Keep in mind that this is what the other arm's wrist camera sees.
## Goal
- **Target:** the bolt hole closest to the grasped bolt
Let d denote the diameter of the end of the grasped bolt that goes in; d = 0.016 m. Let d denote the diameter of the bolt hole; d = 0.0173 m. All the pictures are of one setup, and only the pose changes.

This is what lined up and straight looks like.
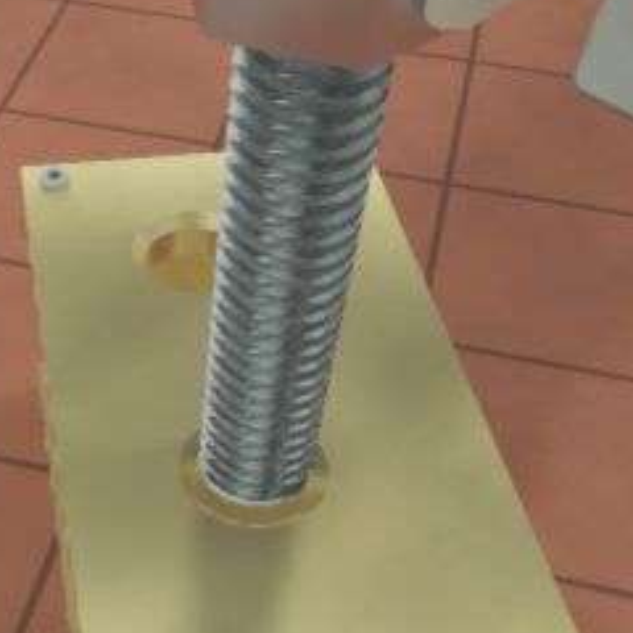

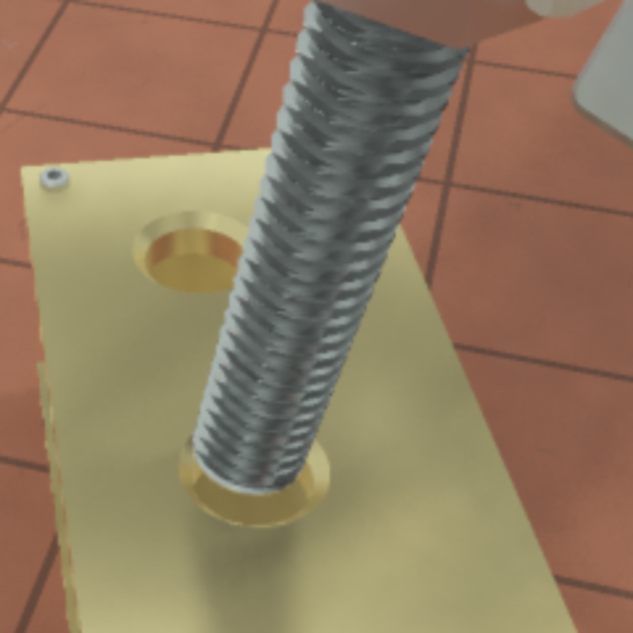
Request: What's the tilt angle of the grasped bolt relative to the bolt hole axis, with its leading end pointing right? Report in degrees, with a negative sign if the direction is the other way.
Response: -7.4
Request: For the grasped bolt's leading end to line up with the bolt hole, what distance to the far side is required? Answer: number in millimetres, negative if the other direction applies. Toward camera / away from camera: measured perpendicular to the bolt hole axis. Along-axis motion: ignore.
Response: 1.6
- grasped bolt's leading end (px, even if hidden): (247,453)

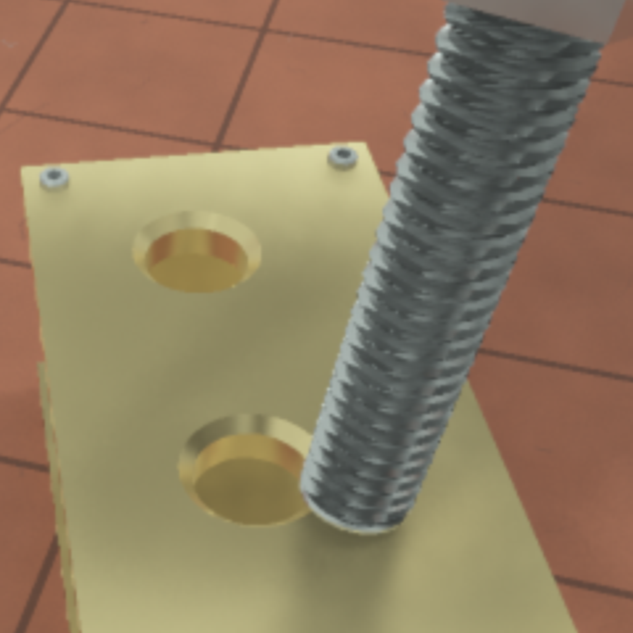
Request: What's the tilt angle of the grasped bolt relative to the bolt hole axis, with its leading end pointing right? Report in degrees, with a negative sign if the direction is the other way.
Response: -4.6
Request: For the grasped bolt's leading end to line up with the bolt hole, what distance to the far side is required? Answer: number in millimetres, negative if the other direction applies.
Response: 2.9
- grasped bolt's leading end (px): (354,496)

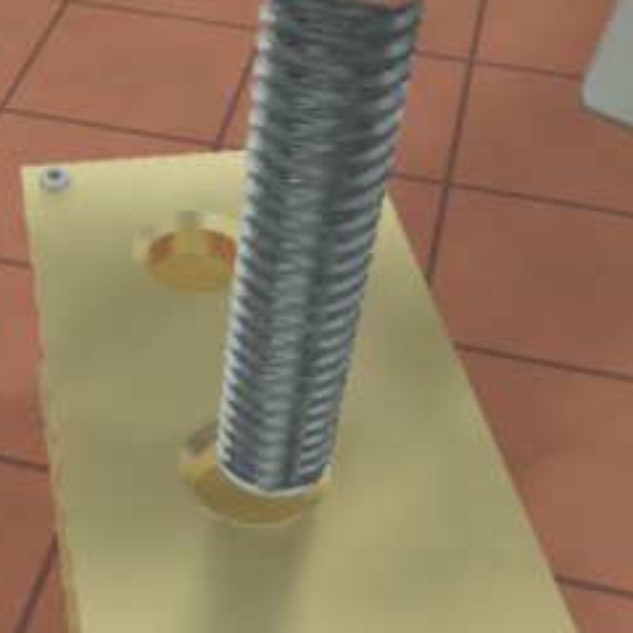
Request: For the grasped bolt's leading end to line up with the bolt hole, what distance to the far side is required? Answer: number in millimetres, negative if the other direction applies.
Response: 0.3
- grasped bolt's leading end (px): (271,459)
